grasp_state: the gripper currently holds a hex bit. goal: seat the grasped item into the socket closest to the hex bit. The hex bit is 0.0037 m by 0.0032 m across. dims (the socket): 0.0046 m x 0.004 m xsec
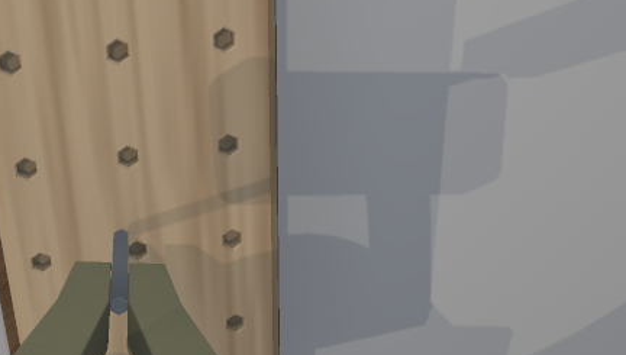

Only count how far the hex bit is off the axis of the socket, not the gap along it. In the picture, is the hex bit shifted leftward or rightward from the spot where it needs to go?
It's shifted leftward.

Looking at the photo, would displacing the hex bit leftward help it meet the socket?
No

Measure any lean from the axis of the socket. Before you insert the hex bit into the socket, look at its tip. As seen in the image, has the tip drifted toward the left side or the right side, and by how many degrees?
The right side, 4 degrees

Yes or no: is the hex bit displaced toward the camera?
Yes

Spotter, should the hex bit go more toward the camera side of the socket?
No

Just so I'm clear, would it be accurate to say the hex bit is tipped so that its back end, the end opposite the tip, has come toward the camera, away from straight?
Yes

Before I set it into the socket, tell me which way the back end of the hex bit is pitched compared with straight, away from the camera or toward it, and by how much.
Toward the camera by 5°
